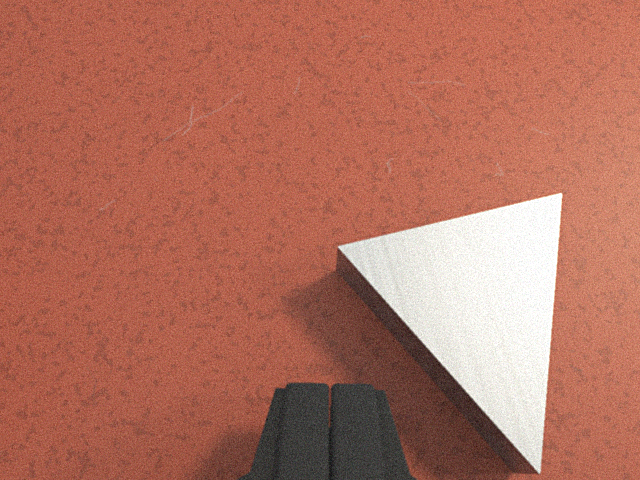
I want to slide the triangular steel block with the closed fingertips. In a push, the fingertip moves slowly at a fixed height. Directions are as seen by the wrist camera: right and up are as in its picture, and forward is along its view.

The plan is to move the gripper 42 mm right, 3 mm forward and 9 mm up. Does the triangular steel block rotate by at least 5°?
Yes.

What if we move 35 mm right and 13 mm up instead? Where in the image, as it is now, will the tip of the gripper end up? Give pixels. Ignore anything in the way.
[514, 355]
